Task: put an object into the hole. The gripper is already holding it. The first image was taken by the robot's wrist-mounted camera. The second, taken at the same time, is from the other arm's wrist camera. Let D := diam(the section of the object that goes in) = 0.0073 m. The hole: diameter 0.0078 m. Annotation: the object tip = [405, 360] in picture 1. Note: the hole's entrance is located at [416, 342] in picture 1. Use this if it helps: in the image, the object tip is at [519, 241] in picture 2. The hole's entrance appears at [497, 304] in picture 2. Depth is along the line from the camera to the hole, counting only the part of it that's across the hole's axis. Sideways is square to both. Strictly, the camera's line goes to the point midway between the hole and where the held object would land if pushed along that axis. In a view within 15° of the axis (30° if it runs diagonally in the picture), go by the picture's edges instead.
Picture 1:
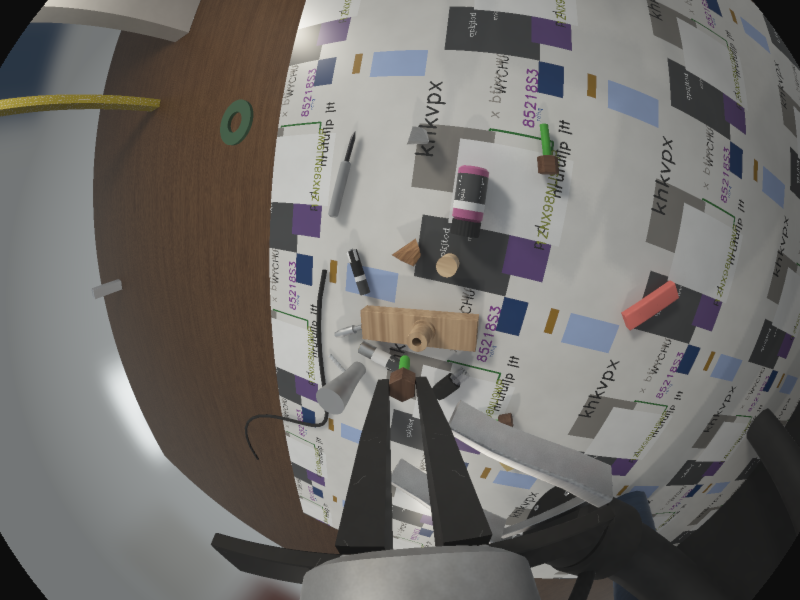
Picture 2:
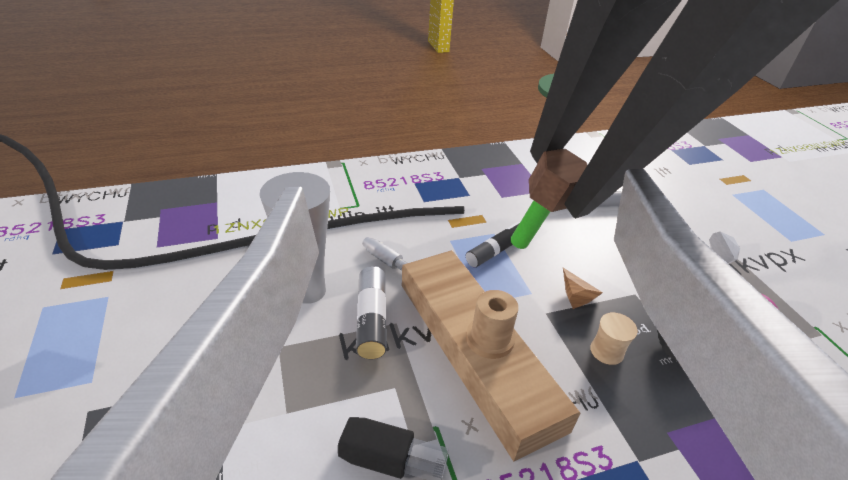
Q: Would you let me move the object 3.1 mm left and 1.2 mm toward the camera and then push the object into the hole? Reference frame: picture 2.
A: No. Swing the object's back end 13° left and 9° away from the camera, pivoting on its tip. Then make that move, and guide it straight in.
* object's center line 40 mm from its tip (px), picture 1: [402, 389]
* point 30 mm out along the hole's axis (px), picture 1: [405, 359]
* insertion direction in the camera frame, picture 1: [0.31, -0.30, 0.90]
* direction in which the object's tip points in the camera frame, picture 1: [0.06, -0.24, 0.97]
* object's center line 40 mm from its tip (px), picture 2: [565, 168]
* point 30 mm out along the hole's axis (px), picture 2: [509, 252]
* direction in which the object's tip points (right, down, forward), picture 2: [-0.23, 0.58, 0.78]
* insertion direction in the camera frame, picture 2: [-0.06, 0.75, 0.66]
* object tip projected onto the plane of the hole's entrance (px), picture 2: [505, 304]
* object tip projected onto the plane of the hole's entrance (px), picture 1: [418, 339]
